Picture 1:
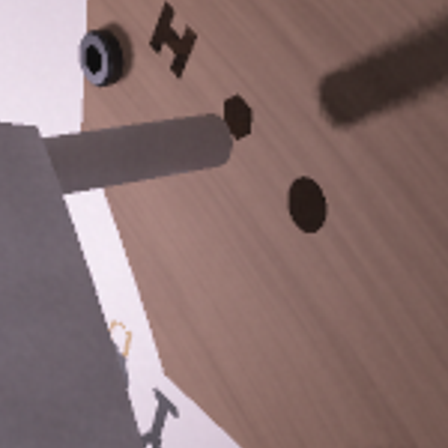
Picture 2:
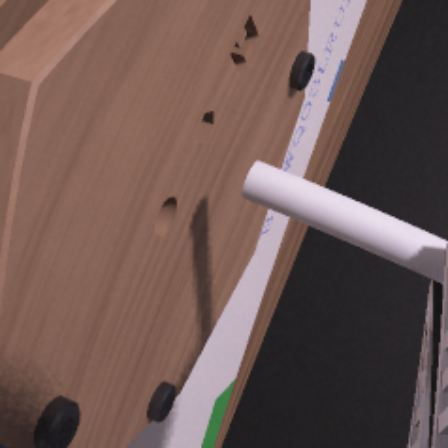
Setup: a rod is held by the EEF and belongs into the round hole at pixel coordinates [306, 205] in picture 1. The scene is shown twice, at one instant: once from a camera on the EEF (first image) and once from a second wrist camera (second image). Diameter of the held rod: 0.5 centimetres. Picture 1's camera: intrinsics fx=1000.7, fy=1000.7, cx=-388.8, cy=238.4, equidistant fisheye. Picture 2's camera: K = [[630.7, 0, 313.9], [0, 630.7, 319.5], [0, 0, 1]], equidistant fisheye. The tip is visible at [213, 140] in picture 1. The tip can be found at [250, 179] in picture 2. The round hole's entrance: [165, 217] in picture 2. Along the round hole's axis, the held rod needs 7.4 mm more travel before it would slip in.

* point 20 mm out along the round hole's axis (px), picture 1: [151, 248]
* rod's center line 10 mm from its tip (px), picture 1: [138, 152]
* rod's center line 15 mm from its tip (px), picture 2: [364, 226]
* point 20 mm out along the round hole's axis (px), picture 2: [318, 277]
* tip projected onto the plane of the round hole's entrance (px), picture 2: [197, 160]
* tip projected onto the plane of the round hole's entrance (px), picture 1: [266, 128]
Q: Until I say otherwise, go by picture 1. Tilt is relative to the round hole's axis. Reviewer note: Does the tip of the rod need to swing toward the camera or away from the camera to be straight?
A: The tip needs to swing 4° toward the camera.
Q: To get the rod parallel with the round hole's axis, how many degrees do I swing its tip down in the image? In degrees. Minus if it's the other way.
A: -2
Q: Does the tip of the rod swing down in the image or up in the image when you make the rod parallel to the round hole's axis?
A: up
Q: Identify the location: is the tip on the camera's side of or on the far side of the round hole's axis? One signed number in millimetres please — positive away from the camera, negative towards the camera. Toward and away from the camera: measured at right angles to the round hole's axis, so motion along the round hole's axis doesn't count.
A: 3.2
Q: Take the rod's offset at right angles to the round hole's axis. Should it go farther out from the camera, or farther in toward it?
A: Farther in toward the camera, 3.2 mm.
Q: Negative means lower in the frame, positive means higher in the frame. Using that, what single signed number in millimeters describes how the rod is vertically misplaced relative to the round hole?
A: +7.9 mm
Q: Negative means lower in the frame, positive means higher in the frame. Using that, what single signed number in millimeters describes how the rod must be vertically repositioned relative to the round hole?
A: -7.9 mm
